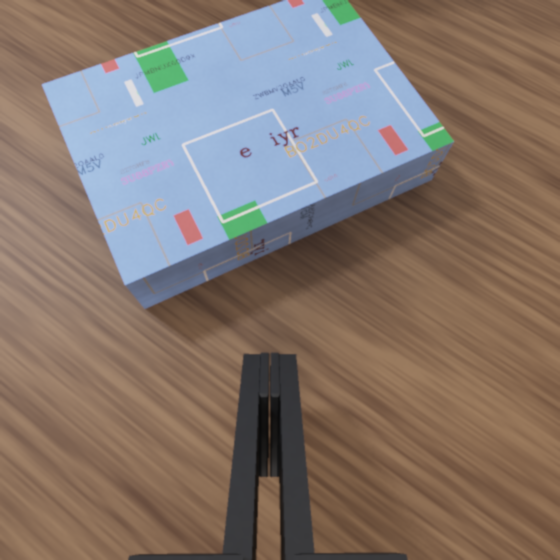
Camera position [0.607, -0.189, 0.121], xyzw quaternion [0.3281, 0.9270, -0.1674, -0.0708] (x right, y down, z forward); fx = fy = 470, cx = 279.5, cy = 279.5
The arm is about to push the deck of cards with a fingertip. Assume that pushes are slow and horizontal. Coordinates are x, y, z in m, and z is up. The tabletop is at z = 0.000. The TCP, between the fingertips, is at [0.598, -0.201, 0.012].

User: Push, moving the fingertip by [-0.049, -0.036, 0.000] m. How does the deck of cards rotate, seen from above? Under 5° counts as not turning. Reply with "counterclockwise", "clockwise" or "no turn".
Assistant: counterclockwise
